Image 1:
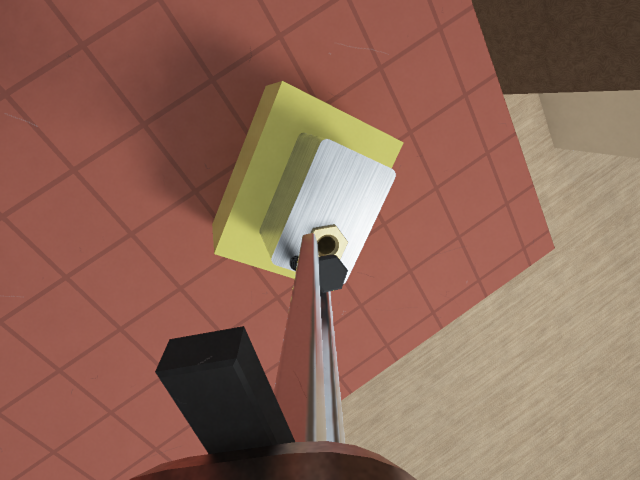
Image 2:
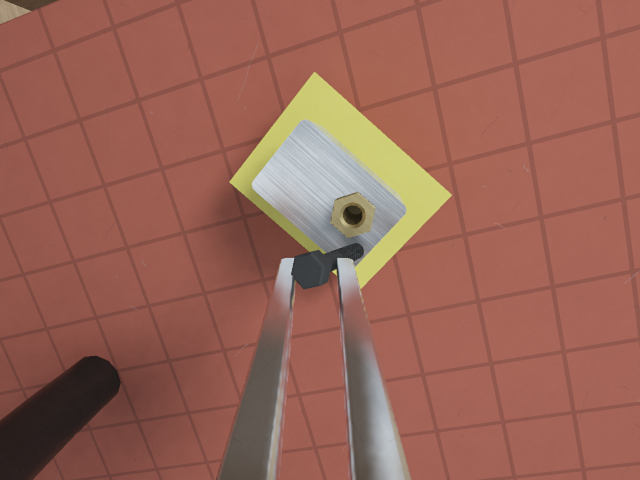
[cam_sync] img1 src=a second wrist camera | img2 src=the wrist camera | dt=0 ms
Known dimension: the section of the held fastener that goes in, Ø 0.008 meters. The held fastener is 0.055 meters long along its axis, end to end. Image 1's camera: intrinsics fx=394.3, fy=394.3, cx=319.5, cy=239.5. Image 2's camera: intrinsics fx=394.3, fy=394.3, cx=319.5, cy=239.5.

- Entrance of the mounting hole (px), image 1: [327, 246]
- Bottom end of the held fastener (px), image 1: [297, 263]
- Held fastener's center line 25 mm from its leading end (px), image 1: [309, 267]
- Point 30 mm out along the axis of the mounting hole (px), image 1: [347, 269]
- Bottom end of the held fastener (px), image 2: [356, 251]
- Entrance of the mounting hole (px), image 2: [352, 215]
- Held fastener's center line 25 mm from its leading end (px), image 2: [337, 258]
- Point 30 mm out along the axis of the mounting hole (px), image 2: [348, 227]
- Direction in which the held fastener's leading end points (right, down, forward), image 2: [0.41, -0.11, 0.91]
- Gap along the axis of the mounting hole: 1.2 mm
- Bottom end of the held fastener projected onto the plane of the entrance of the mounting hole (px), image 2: [356, 250]
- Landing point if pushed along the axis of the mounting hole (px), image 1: [296, 262]

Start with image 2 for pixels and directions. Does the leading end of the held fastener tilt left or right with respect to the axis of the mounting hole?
Right

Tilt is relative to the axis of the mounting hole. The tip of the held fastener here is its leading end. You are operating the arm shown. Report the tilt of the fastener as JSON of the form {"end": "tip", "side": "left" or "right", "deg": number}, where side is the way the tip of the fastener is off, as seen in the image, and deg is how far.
{"end": "tip", "side": "right", "deg": 16}

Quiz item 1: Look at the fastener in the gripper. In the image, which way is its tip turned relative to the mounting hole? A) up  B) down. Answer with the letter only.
B

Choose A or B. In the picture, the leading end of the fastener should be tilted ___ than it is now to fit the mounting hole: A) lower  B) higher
B

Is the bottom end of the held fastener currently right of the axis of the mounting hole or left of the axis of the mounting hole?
Right

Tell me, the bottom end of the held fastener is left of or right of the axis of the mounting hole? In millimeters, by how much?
Right, 2.3 mm

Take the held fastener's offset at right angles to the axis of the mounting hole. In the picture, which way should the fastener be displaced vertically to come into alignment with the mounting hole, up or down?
Up

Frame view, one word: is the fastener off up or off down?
down

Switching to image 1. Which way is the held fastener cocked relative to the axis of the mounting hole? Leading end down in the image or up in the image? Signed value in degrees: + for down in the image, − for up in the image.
17

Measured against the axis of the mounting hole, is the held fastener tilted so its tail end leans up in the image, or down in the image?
Up
